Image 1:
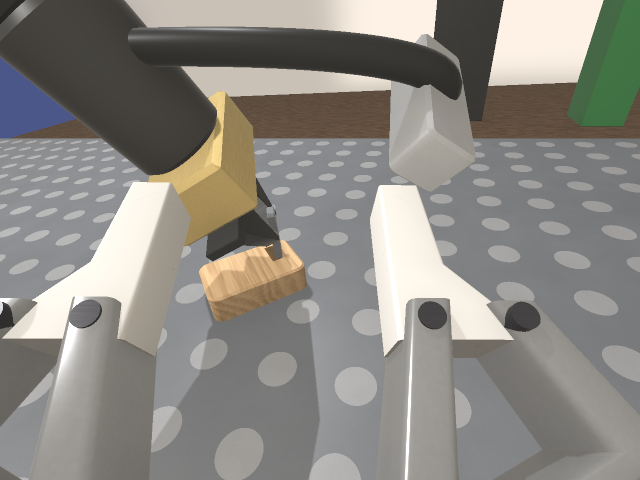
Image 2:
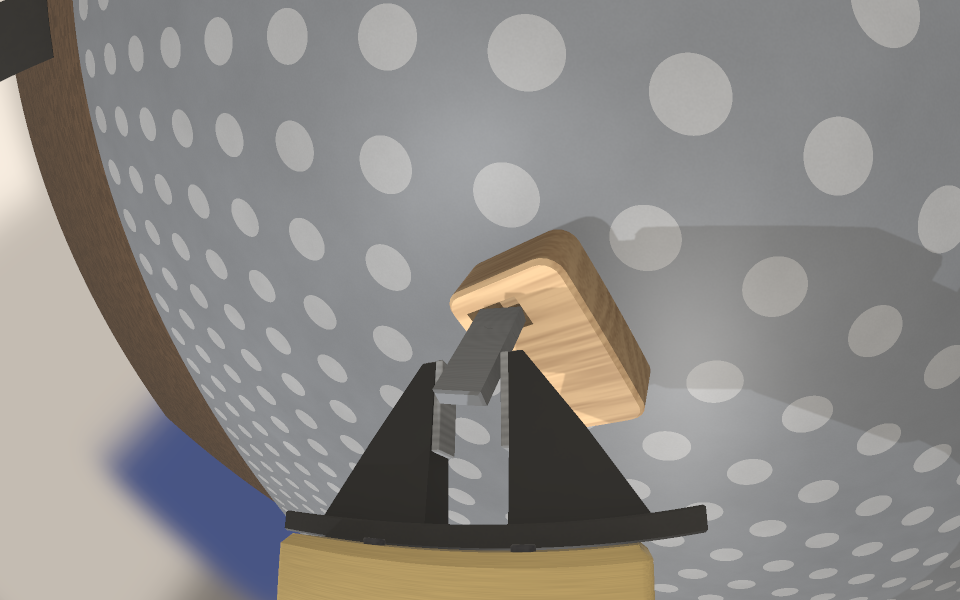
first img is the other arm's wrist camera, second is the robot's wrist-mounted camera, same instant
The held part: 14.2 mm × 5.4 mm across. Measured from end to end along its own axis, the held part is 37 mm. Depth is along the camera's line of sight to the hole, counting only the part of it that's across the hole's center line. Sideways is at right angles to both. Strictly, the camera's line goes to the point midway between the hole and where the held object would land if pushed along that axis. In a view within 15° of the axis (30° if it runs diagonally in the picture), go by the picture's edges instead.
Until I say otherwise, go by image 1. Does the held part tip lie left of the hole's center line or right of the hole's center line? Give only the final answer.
right
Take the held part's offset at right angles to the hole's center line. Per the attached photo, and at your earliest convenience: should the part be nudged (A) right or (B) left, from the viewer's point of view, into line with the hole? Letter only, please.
B
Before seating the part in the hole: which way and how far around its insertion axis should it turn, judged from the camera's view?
counterclockwise 17.8°
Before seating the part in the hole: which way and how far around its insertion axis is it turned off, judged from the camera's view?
clockwise 17.8°
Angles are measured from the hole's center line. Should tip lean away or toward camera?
toward
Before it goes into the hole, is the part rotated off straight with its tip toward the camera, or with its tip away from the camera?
It's rotated with its tip away from the camera.
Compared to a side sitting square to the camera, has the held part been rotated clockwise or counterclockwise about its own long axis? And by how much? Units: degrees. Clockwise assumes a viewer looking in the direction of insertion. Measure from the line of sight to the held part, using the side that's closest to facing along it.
clockwise, 3.2°
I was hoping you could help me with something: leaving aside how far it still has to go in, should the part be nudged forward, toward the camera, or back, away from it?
back
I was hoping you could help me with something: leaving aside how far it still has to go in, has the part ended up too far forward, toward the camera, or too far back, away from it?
forward
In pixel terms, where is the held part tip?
(278, 253)
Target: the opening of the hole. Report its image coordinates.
(275, 252)
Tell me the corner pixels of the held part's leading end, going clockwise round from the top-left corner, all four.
(275, 248), (280, 247), (281, 257), (276, 258)
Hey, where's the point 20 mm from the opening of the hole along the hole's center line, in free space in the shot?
(271, 230)
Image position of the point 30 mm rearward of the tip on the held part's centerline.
(272, 219)
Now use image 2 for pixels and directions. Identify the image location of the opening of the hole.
(499, 319)
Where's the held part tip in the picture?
(503, 313)
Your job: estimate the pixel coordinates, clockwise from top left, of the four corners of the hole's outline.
(467, 314), (514, 296), (533, 324), (485, 339)
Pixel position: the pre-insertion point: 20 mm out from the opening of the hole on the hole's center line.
(474, 360)
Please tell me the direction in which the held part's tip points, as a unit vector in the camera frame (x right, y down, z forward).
[0.35, -0.57, 0.74]
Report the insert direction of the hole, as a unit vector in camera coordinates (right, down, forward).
[0.39, -0.57, 0.72]
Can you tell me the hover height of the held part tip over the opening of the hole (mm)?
0.4 mm
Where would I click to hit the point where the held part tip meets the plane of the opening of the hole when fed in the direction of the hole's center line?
(503, 312)
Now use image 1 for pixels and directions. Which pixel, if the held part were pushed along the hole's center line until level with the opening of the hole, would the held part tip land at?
(278, 253)
